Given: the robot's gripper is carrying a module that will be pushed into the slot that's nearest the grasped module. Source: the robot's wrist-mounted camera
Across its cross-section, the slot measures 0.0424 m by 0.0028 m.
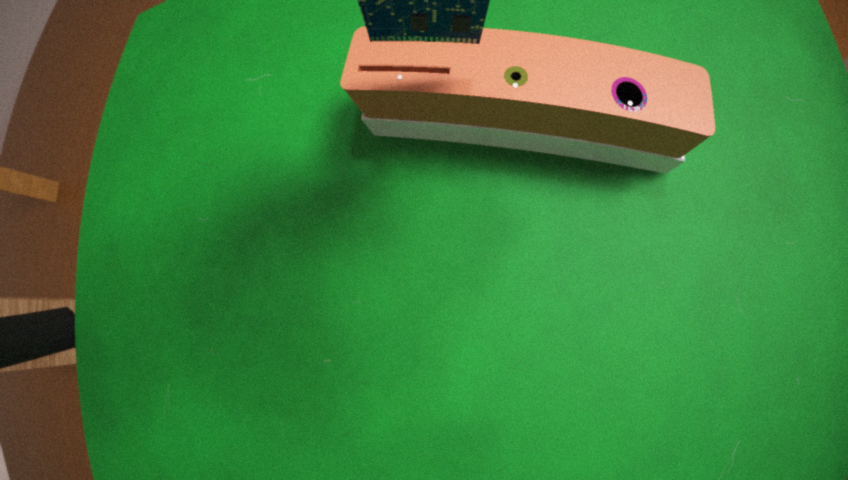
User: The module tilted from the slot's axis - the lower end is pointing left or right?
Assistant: left
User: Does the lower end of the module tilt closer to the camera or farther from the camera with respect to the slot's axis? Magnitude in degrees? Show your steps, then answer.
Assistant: If it were straight, the module would be seen about 38° from end-on
It's seen about 30° from end-on
Its rear end leans 38 - 30 = 8° closer to the camera, so its lower end points farther from the camera
Answer: 8° farther
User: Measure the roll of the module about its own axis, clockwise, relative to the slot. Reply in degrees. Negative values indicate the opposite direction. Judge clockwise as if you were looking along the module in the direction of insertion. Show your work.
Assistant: Across its lower end, its midline runs from (370, 40) to (478, 42)
Matched to the slot, that would run from (371, 35) to (478, 47)
So it's rolled about 6° counterclockwise
Answer: -6
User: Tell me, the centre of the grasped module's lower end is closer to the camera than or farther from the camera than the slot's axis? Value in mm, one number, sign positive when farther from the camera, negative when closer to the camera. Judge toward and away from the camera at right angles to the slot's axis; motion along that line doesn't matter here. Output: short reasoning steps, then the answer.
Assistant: Lower end at (424, 40), slot at (401, 68)
Gap along the axis ≈ 24.0 mm
Pushed straight in, it lands at (434, 71)
Its miss has a component of 14.3 px closer to the camera
Scale that way ≈ 1.86 px/mm
Offset = 14.3 / 1.86 = 7.7 mm
Answer: -7.7
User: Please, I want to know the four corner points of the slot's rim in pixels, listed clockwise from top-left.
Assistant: (358, 65), (449, 67), (448, 73), (356, 70)
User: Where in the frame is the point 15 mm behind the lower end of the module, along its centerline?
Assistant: (423, 19)
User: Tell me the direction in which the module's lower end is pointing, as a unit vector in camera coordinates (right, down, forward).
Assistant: [0.02, 0.01, 1.00]
